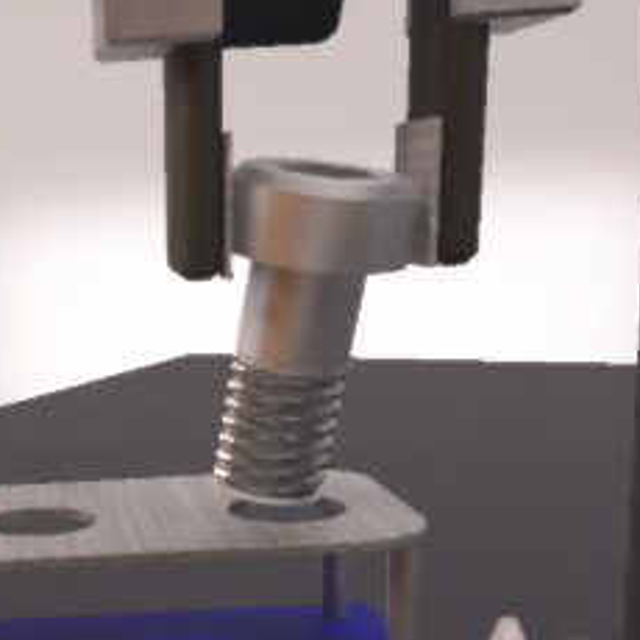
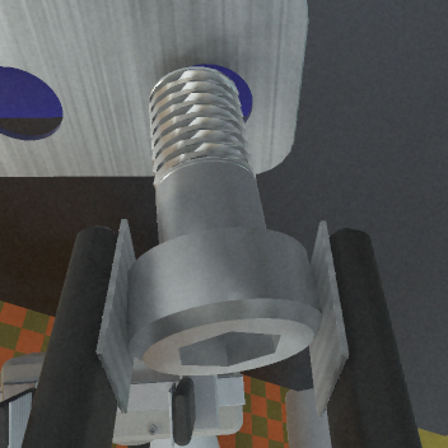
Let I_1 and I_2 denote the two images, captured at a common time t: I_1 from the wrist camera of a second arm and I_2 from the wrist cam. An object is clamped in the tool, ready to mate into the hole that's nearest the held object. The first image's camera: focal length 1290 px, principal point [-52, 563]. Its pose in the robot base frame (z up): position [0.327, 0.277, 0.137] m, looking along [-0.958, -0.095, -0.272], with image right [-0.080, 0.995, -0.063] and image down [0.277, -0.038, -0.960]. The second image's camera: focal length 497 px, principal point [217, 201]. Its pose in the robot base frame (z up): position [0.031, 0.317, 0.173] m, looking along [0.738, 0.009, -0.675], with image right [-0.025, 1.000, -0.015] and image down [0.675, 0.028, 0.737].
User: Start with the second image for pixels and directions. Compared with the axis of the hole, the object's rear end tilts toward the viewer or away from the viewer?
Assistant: away

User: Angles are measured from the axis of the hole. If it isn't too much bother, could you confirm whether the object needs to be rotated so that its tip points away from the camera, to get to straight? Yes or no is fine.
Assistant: Yes

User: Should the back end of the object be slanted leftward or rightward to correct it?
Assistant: It should be slanted leftward.

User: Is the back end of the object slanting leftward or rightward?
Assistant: It slants rightward.

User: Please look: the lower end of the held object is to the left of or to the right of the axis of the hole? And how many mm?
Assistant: 3 mm left

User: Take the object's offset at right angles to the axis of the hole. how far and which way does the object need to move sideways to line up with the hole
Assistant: 3 mm right

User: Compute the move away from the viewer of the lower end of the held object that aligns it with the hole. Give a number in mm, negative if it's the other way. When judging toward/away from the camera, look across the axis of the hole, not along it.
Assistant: 3

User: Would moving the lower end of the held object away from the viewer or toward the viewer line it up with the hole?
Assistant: away
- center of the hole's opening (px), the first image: [286, 508]
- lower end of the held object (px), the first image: [266, 488]
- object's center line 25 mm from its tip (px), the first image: [291, 353]
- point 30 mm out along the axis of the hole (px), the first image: [287, 337]
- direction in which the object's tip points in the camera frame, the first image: [-0.07, 0.90, 0.42]
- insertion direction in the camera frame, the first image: [0.06, 0.96, 0.27]
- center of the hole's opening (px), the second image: [207, 104]
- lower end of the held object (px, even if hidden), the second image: [193, 99]
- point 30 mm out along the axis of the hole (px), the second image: [202, 201]
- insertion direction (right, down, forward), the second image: [0.01, -0.74, 0.68]
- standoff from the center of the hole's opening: 3 mm
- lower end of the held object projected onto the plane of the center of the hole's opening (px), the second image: [193, 91]
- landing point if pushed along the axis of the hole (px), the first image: [265, 504]
